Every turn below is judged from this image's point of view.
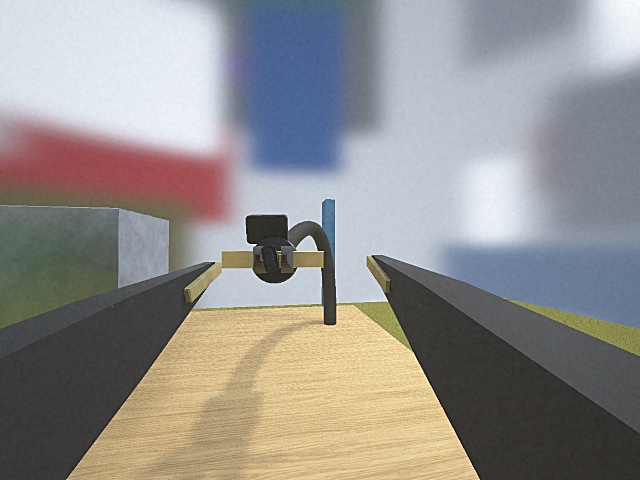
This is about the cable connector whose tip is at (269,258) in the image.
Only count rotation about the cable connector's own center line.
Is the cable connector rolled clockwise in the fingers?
no
